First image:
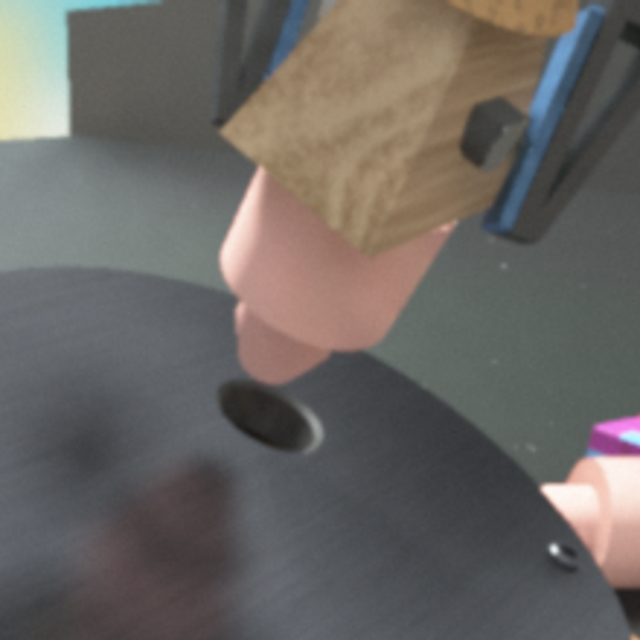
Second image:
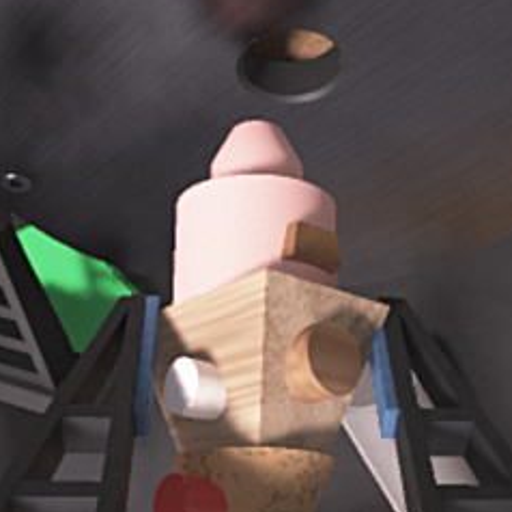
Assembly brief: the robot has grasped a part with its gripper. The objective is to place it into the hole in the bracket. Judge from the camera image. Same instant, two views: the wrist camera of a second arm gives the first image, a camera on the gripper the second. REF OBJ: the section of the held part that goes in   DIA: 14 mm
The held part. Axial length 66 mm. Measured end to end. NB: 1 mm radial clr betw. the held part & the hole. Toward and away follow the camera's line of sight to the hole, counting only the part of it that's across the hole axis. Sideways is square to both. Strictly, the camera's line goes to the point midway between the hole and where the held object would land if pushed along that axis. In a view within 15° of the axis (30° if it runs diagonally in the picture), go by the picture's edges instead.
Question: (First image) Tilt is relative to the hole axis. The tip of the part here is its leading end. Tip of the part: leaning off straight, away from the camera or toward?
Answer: Away
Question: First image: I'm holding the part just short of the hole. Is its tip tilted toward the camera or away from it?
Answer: Away from the camera.
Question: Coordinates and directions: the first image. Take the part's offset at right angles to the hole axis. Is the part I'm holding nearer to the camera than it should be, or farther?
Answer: It's nearer than it should be.
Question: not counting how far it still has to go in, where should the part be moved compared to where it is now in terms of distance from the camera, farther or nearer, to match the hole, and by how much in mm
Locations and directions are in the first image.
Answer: farther, 5.5 mm
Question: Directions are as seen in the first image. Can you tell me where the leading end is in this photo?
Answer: [265, 364]
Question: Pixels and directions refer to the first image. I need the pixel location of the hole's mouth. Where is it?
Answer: [269, 414]
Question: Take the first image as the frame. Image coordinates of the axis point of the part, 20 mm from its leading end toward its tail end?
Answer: [332, 239]
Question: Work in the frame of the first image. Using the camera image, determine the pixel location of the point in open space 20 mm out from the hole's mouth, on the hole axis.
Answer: [332, 295]
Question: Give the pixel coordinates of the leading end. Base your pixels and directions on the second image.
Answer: [257, 133]
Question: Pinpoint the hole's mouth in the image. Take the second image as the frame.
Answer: [291, 68]
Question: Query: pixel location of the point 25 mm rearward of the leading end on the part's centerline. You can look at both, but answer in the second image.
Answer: [255, 284]
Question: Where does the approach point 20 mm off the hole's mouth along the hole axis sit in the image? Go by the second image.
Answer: [293, 175]
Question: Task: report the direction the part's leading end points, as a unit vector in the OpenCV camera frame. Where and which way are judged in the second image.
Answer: [0.01, -0.94, 0.34]
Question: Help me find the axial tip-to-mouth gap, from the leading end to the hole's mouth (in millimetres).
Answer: 9.5
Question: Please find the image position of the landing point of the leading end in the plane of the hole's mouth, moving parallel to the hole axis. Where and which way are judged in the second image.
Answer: [257, 85]
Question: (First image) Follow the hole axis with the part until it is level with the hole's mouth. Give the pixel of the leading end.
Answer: [237, 419]
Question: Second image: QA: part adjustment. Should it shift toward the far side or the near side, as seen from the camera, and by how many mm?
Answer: Near side, 4.0 mm
